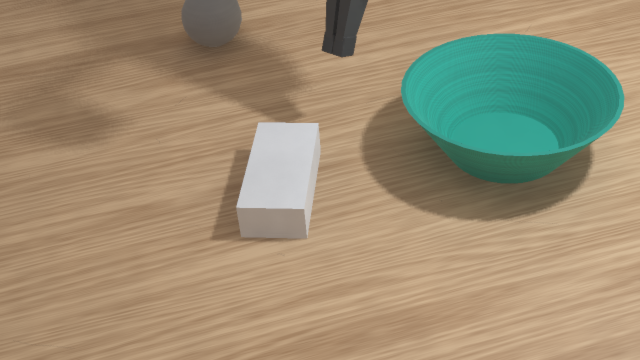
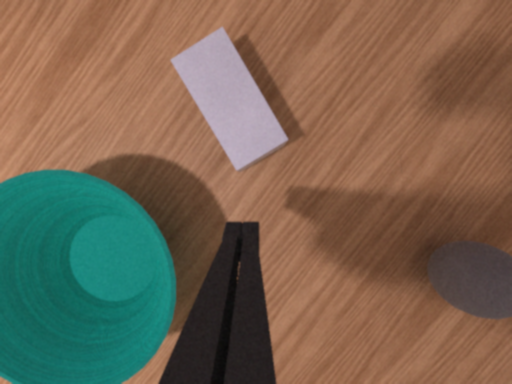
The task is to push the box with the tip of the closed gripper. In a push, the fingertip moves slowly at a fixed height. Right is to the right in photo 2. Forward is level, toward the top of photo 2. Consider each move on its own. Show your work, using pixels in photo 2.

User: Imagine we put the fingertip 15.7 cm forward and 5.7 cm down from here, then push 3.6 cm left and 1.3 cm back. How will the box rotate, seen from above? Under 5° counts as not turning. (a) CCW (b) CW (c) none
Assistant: Center of mass: (232, 106)
Path: (247, 33) to (205, 50)
Looking along the push, its line passes 5.3 cm right of the center of mass.
Pushing on the right turns it counterclockwise.
Answer: a

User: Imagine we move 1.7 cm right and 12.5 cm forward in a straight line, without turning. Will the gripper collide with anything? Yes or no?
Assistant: Path of the gripper's tip: (243, 233) to (272, 20)
Height above the table: 6.8 cm to 6.8 cm
Nothing is in the way.
Answer: No
